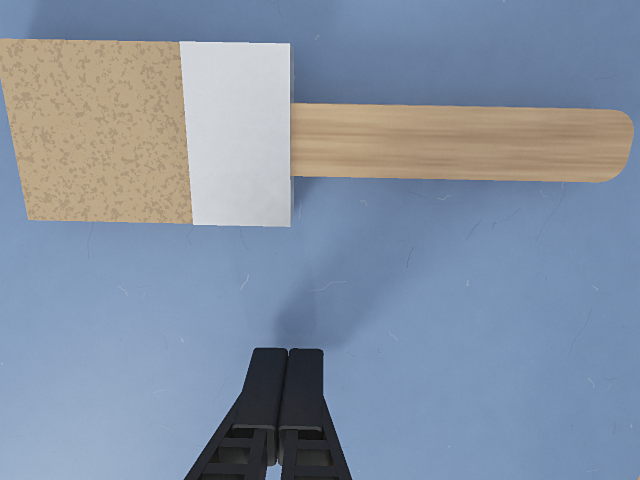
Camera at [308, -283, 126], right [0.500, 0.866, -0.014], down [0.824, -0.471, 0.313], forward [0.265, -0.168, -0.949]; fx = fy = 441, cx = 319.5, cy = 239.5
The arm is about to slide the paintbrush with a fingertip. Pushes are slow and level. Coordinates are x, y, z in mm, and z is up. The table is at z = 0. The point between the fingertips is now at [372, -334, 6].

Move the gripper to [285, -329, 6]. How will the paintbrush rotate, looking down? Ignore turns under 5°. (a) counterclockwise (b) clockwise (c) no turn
b

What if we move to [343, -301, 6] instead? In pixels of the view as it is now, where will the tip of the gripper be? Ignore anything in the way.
[334, 239]

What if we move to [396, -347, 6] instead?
[291, 436]
